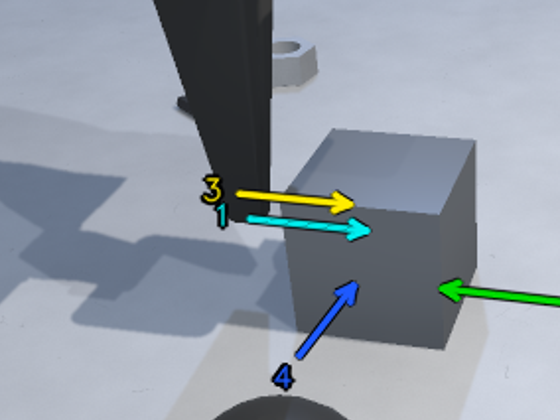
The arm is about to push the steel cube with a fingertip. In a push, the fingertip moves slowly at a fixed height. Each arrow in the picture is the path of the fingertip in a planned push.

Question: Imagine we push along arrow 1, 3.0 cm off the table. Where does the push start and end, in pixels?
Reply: From (249, 218) to (366, 230)

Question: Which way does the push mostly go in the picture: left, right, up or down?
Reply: right

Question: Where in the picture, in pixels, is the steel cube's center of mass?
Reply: (386, 235)

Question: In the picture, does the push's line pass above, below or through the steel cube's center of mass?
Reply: Through it

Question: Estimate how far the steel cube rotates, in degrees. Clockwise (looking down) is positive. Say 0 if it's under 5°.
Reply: 0
